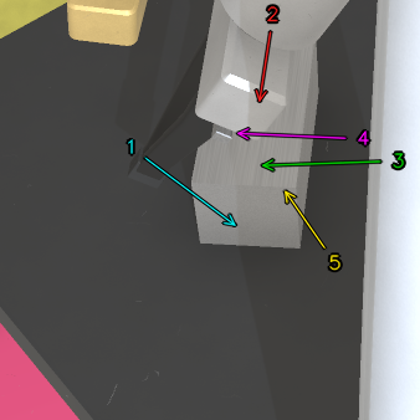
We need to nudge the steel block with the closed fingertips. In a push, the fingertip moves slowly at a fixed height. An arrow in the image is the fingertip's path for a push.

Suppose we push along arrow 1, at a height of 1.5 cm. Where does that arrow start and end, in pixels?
From (145, 158) to (234, 224)

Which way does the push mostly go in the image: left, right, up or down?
right

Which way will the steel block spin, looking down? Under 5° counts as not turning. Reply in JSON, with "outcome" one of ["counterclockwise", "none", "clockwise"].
{"outcome": "counterclockwise"}
